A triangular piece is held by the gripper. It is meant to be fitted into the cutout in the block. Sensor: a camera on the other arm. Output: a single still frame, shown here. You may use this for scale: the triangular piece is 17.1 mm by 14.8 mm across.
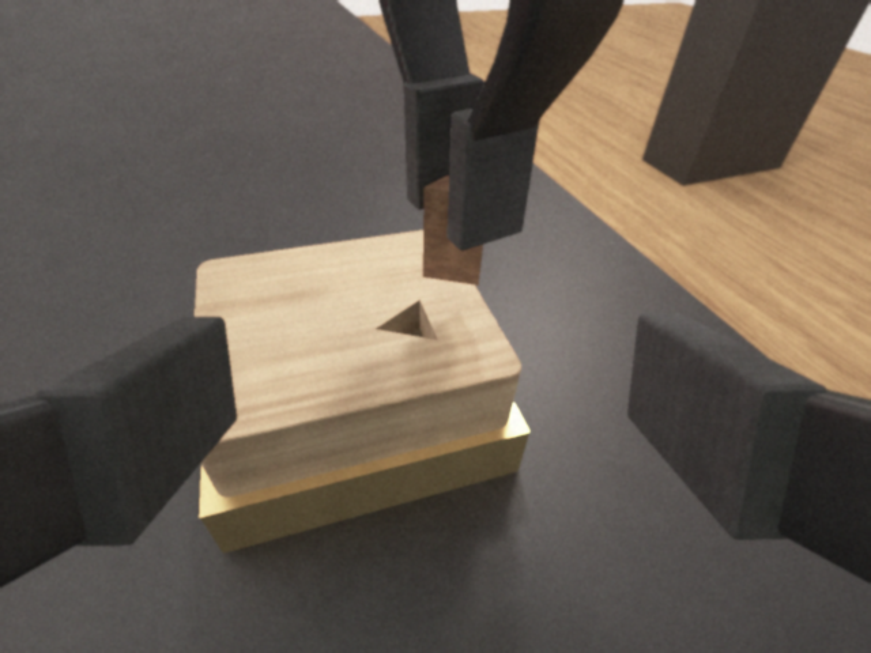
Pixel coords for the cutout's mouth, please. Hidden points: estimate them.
(411,322)
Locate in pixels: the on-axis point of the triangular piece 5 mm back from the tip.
(454,259)
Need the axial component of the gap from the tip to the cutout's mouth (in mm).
13.9 mm
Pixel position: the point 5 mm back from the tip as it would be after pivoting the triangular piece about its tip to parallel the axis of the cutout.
(454,259)
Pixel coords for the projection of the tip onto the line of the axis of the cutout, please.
(410,287)
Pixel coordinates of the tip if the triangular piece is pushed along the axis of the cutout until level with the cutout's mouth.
(450,307)
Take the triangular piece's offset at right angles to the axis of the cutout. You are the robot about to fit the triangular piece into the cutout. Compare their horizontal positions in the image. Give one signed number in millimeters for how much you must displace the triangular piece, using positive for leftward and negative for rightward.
+12.6 mm
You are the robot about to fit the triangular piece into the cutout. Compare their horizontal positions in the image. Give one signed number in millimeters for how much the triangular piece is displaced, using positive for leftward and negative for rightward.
-12.6 mm
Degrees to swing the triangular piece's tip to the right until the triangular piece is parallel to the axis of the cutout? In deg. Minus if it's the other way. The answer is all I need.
0
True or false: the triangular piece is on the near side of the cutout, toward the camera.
False
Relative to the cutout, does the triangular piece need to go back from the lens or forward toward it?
Forward toward the lens, 7.9 mm.
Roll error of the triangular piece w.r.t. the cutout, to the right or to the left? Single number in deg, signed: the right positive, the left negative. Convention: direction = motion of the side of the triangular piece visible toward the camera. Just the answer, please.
+1
